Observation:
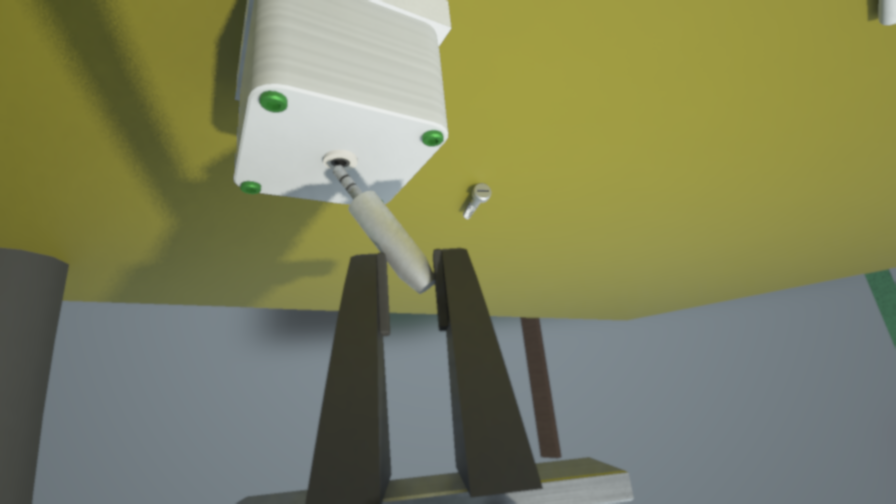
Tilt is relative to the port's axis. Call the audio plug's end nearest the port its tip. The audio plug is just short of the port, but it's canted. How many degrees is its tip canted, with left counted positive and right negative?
+31°
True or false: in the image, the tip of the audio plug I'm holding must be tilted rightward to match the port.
True
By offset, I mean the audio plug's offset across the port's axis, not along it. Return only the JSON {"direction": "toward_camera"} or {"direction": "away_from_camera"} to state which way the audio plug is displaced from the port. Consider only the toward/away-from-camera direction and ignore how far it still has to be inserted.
{"direction": "toward_camera"}
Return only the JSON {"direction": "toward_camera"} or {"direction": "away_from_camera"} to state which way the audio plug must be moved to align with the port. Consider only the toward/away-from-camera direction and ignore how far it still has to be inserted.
{"direction": "away_from_camera"}
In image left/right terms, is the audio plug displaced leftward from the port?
Yes
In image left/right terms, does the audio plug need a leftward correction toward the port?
No
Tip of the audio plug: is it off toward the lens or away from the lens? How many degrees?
Away from the lens, 9°
